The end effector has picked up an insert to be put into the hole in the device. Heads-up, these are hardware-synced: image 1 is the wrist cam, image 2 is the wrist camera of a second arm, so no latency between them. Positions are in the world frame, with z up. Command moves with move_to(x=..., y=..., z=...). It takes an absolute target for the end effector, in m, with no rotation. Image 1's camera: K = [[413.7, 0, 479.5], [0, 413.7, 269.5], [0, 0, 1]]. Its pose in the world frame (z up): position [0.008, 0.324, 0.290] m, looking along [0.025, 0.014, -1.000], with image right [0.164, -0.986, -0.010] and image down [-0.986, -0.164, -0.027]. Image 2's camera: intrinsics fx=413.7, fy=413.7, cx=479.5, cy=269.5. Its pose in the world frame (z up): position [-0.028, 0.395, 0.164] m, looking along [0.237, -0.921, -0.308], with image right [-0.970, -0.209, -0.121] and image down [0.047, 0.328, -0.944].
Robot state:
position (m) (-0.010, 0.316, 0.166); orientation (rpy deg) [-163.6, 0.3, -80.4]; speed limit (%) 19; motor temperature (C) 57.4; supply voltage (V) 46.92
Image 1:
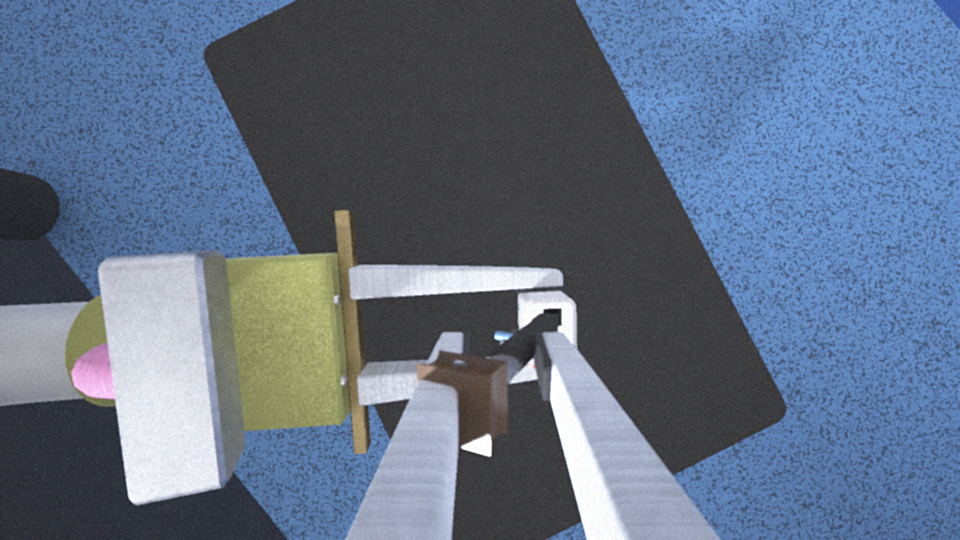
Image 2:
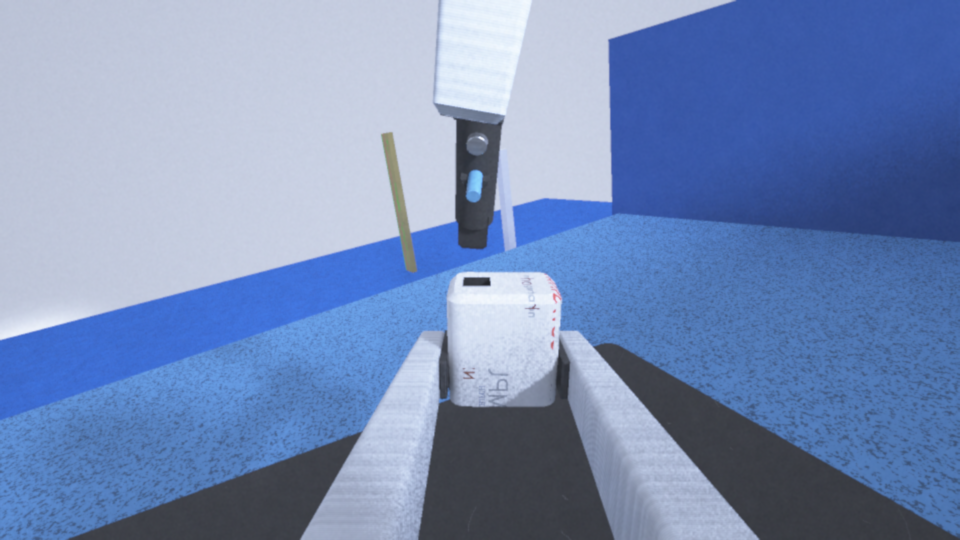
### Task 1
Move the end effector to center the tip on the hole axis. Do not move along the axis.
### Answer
move_to(x=-0.010, y=0.313, z=0.166)
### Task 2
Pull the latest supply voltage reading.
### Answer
46.92 V
